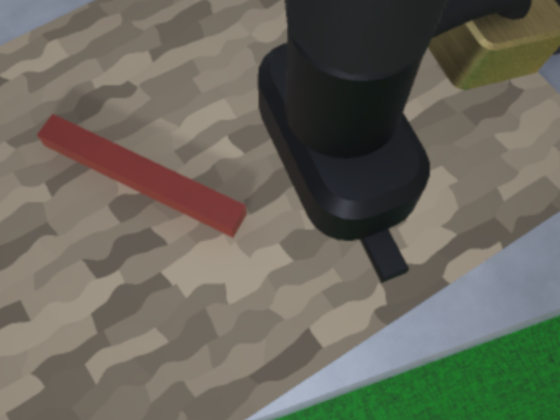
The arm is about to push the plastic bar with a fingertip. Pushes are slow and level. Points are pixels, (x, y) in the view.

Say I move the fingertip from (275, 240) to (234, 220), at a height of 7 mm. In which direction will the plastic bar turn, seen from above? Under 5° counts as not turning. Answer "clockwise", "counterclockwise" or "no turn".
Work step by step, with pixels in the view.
In the view, it goes mostly left.
The center of mass is at (140, 174).
The push's line passes through the center of mass.
Pushing left, through the center of mass, slides it with almost no turn.
Answer: no turn
